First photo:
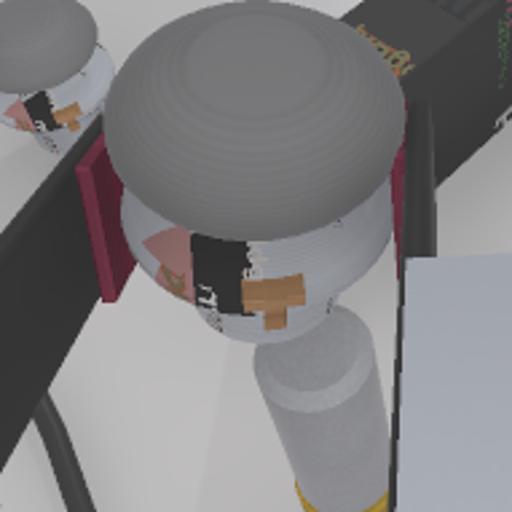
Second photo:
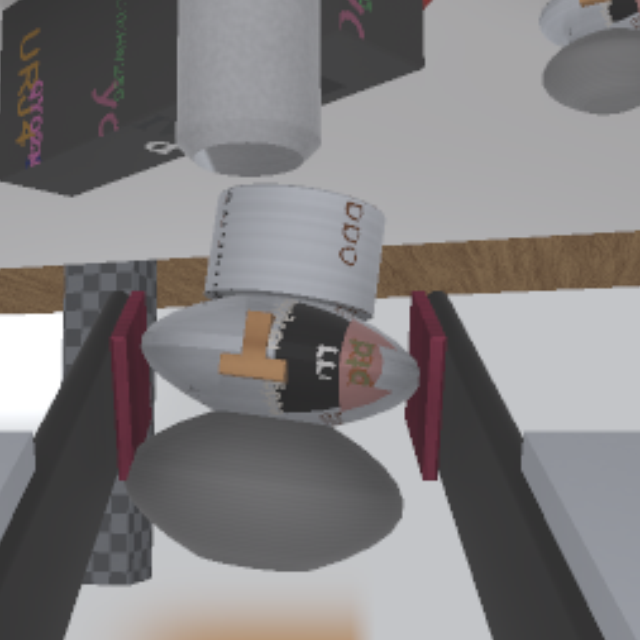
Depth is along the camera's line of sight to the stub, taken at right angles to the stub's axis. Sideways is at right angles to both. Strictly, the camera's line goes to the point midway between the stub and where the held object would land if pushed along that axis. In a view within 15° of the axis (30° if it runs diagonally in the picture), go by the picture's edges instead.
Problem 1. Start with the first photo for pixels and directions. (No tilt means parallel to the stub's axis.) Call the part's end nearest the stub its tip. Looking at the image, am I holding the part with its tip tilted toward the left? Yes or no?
Yes
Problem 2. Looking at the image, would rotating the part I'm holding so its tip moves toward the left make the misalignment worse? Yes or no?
Yes
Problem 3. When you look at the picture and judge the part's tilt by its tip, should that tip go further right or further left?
The tip should go further right.
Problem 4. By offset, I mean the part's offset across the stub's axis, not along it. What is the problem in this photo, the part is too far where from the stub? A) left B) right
A
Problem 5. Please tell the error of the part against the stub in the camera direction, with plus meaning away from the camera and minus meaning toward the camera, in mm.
+11 mm
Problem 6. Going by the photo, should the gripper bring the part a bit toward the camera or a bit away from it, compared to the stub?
A bit toward the camera, 11 mm.
